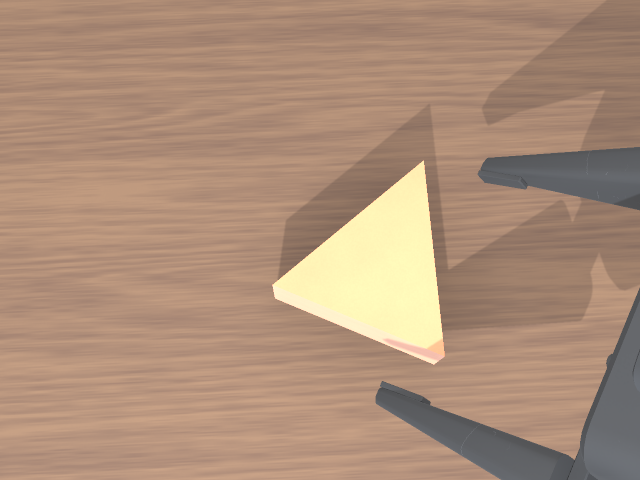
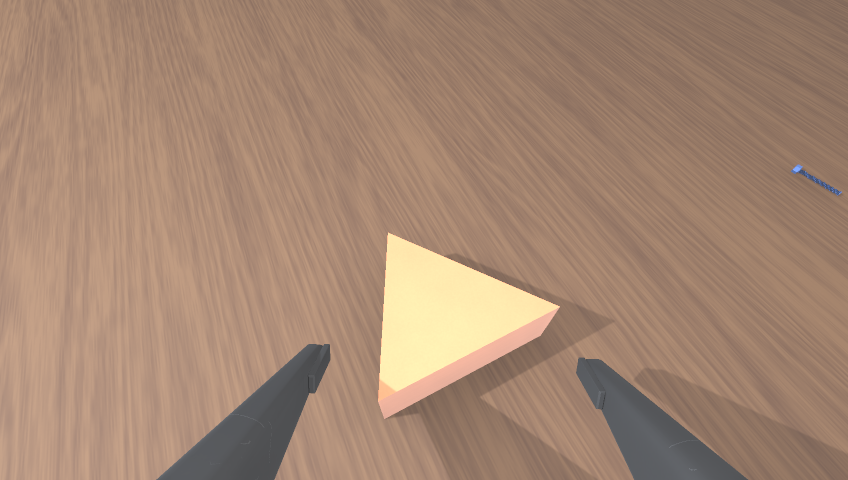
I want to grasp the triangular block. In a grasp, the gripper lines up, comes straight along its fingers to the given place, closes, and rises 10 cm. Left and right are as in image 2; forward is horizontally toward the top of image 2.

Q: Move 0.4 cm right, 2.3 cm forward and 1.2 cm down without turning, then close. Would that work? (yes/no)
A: yes

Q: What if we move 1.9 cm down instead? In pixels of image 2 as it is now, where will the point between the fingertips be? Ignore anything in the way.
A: [449, 373]

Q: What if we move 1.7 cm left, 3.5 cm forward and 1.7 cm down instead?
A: [409, 294]

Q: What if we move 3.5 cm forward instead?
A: [449, 276]

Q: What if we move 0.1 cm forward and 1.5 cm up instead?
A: [455, 340]

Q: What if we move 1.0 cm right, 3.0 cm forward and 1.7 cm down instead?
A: [469, 303]

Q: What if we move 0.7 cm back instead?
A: [453, 377]
